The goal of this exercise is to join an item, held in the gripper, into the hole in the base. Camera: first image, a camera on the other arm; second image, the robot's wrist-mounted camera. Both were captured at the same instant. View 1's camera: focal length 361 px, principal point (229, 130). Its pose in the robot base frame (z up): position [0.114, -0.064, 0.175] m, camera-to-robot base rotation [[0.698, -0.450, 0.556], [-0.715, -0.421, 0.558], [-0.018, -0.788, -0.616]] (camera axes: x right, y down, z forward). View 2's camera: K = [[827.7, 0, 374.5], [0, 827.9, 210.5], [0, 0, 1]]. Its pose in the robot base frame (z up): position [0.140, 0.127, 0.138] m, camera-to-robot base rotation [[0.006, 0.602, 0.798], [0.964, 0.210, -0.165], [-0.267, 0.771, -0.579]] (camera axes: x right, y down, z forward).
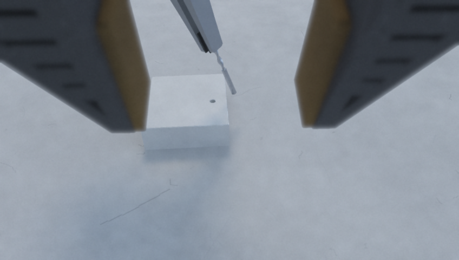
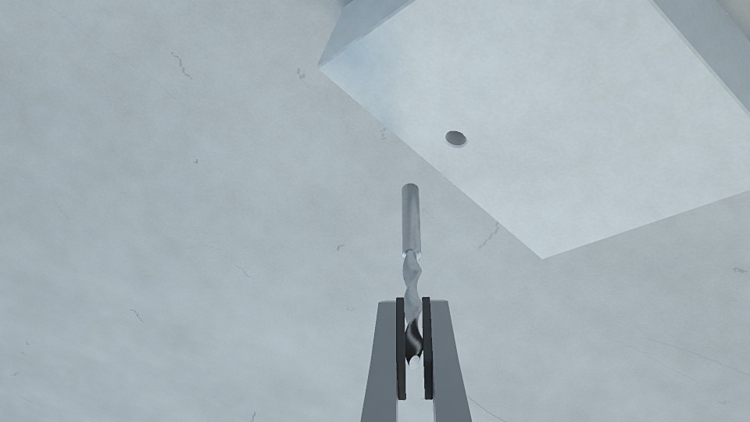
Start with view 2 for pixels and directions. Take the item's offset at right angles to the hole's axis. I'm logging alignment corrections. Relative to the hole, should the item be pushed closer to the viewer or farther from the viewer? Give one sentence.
It should be pushed closer to the viewer.
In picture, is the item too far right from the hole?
No
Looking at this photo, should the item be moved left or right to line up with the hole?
It should be moved right.
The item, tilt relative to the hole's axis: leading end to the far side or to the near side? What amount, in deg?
16° to the far side
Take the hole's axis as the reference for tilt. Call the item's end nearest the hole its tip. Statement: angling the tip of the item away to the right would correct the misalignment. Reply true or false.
true
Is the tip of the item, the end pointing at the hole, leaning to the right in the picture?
No
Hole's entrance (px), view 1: (212, 101)
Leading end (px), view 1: (234, 93)
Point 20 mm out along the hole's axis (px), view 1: (211, 78)
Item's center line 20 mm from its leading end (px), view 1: (225, 72)
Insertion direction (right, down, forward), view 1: [0.02, 0.79, 0.62]
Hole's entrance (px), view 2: (455, 139)
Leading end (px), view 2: (410, 189)
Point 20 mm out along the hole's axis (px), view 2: (434, 212)
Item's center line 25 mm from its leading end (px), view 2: (412, 263)
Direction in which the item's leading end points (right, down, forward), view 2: [0.02, -0.63, 0.78]
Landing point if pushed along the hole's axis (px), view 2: (413, 177)
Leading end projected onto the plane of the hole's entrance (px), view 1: (234, 97)
